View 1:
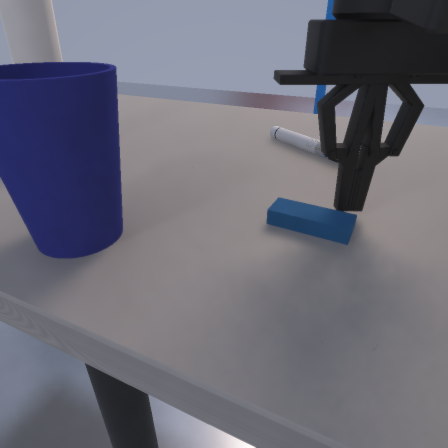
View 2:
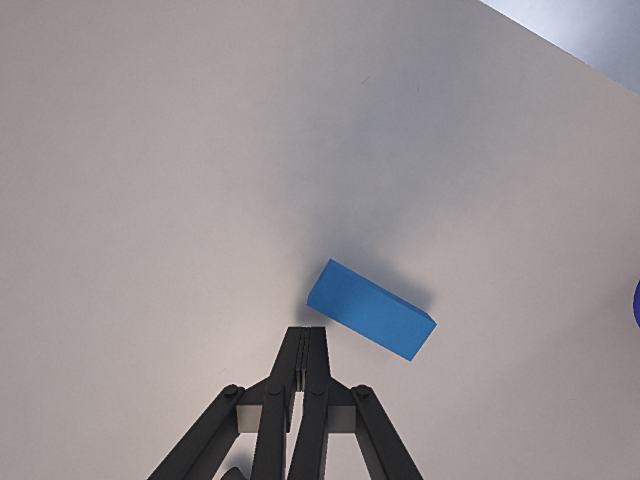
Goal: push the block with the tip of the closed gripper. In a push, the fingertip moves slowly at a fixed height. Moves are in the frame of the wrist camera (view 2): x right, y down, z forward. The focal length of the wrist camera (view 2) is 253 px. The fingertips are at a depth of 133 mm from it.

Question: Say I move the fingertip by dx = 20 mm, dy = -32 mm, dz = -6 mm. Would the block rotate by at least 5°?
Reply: Yes

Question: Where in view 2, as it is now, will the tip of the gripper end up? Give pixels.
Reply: (345, 276)

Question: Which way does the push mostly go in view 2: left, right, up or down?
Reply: up

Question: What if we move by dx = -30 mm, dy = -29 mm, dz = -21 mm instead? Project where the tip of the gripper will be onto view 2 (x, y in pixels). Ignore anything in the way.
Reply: (236, 288)

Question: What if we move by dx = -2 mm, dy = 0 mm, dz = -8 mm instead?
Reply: (302, 341)

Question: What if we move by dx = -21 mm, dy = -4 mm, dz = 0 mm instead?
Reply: (266, 327)

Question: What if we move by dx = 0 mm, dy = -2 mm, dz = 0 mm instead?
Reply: (306, 331)
